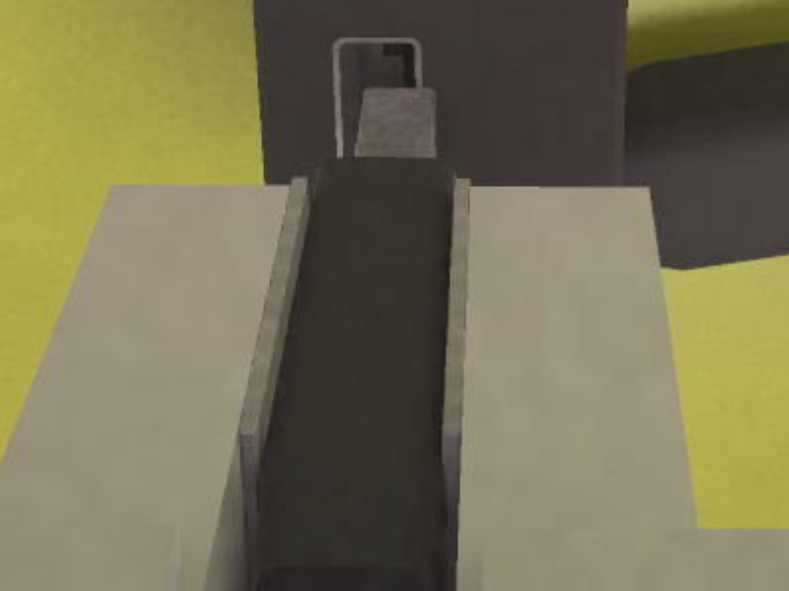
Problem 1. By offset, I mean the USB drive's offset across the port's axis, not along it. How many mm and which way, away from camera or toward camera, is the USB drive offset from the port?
2.7 mm away from the camera.
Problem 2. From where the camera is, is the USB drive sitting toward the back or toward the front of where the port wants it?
back
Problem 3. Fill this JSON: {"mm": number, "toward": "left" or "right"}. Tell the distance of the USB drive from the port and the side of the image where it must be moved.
{"mm": 1.7, "toward": "left"}
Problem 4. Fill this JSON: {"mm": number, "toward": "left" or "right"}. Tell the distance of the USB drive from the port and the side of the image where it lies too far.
{"mm": 1.7, "toward": "right"}
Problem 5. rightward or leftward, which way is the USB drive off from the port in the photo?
rightward
